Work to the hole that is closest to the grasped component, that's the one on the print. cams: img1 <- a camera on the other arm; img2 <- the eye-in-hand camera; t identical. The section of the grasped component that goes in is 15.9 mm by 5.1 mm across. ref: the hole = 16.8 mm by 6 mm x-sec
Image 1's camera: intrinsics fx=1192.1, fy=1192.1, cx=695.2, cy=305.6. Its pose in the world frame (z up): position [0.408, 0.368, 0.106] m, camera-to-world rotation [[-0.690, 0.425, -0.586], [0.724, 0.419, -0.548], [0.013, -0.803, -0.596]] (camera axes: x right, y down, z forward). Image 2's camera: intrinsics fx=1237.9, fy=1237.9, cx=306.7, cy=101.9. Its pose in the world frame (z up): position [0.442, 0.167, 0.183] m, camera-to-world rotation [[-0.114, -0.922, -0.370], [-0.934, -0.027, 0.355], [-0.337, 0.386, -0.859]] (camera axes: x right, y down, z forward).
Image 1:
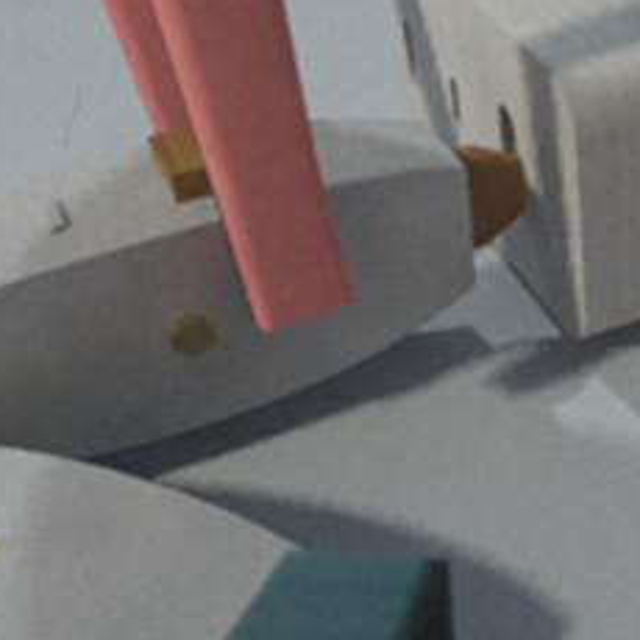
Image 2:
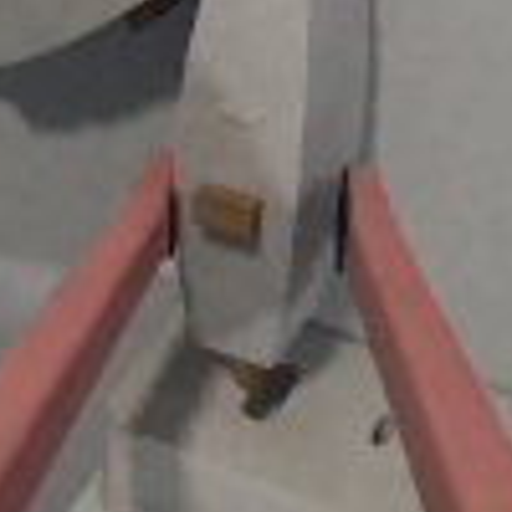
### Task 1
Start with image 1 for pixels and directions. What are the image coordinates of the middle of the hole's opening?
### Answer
[509, 160]
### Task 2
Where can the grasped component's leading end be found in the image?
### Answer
[520, 183]
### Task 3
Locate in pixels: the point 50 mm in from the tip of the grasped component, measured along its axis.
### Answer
[148, 294]
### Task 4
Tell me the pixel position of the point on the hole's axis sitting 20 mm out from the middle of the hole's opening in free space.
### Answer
[371, 196]
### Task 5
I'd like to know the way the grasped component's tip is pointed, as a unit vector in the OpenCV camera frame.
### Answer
[0.83, -0.31, 0.46]
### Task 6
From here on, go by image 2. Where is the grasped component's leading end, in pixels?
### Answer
[252, 374]
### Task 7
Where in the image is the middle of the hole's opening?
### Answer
[271, 388]
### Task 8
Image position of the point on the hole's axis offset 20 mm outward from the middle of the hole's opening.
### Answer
[287, 294]
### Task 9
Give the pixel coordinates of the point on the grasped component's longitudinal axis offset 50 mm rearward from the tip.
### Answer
[274, 120]
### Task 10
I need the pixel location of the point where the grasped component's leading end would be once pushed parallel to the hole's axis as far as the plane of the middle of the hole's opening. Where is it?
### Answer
[252, 375]
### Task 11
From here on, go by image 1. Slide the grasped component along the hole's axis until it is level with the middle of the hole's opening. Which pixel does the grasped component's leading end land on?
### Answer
[521, 183]
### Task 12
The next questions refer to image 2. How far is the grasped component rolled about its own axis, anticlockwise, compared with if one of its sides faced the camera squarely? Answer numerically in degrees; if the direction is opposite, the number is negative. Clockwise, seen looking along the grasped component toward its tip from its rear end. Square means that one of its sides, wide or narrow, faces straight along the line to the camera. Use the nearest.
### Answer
-21.5
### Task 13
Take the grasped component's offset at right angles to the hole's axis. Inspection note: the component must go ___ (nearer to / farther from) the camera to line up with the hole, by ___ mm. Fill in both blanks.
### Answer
Nearer to, 2.6 mm
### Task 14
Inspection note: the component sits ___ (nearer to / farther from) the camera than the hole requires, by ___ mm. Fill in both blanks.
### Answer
Farther from, 2.6 mm
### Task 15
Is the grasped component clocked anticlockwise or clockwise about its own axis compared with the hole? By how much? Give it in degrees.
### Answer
clockwise, 2.6°
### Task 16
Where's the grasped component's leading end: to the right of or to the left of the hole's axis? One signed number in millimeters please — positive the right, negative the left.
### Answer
-3.6
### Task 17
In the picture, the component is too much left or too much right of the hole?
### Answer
Too much left
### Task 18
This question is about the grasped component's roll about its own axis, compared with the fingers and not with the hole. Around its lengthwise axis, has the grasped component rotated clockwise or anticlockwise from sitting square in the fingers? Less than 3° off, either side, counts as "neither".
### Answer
clockwise
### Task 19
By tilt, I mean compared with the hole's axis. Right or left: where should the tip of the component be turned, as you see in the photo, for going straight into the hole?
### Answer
left
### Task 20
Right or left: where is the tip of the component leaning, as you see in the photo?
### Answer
right
